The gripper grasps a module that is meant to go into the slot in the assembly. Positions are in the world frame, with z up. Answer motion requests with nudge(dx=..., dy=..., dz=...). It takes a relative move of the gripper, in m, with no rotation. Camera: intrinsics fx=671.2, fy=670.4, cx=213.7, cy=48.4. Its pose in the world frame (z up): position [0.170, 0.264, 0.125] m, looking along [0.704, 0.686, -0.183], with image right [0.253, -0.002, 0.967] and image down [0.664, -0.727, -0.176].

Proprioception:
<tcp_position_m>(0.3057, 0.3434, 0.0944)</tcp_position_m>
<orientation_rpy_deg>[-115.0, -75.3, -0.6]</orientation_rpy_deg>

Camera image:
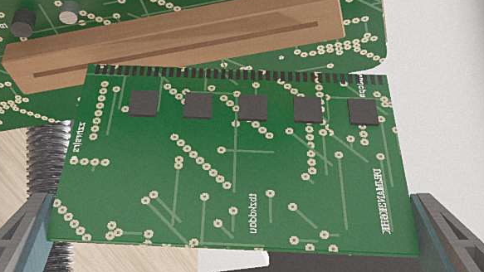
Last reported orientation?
[-115.0, -75.3, -0.6]
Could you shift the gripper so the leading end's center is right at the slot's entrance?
nudge(dx=-0.0081, dy=0.0041, dz=-0.0168)
